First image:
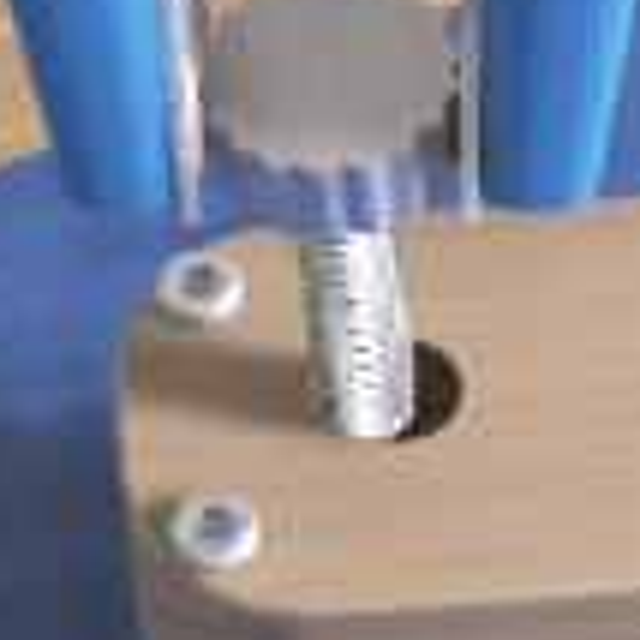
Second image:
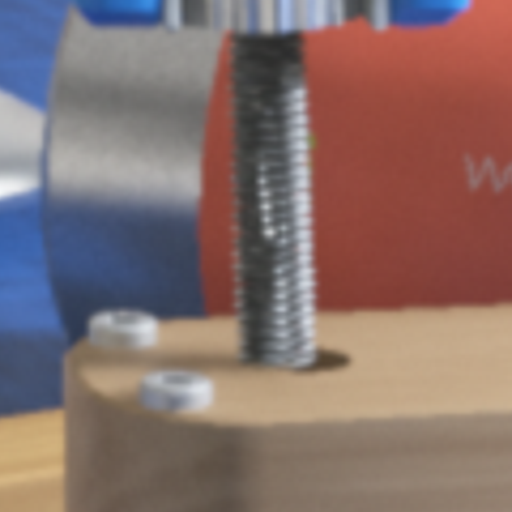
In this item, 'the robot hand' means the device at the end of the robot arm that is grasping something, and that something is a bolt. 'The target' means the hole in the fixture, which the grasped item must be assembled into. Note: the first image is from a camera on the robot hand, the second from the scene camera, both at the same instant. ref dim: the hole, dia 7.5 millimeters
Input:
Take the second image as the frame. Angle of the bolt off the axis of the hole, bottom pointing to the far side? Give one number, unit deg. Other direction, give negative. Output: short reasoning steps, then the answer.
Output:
Bottom at (275, 360)
20 mm back along its center line: (268, 96)
If it were straight, that would be at (281, 96)
The difference has a component of 0.4 px to the far side
At about 2.55 px/mm, that's 0.4 / 2.55 = 0.2 mm
Its upper end leans asin(0.2 / 20) = 1° that way, so its bottom points to the near side
=> -1

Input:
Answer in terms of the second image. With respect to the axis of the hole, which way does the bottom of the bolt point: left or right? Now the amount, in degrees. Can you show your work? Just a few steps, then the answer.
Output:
Bottom at (275, 360)
20 mm back along its center line: (268, 96)
If it were straight, that would be at (281, 96)
The difference has a component of 12.9 px left
At about 13.67 px/mm, that's 12.9 / 13.67 = 0.9 mm
Its upper end leans asin(0.9 / 20) = 3° that way, so its bottom points right
=> right, 3°

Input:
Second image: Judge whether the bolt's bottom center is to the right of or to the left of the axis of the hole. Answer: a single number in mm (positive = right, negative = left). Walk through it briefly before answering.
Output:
Bottom at (275, 360), hole at (301, 359)
Gap along the axis ≈ 0.3 mm
Pushed straight in, it lands at (275, 364)
Its miss has a component of 25.7 px left
Scale that way ≈ 13.39 px/mm
Offset = 25.7 / 13.39 = 1.9 mm
=> -1.9

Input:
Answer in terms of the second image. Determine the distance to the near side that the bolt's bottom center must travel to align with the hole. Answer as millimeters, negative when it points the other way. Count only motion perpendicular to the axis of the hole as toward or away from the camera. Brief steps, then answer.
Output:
The second image: bottom at (275, 360), hole at (301, 359)
The first image: bottom at (366, 402), hole at (401, 389)
Let g be the gap along the axis, d the offset away from the second image's camera, and s the offset to the right in the second image
s ≈ -1.9 mm
In the second image it looks -0.1 mm out along the axis: 0.97 g + 0.26 d = -0.1
In the first image it looks -0.8 mm out along the axis: 0.55 g + 0.82 d - 0.16 s = -0.8
Solving: g = 0.3 mm, d = -1.6 mm
=> -1.6
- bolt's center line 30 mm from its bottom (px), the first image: (330, 89)
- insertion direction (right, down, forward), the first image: [0.00, 0.59, 0.81]
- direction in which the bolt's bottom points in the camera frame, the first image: [0.05, 0.60, 0.80]
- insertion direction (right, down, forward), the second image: [-0.03, 0.97, 0.24]
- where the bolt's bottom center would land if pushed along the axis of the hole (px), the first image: (366, 404)
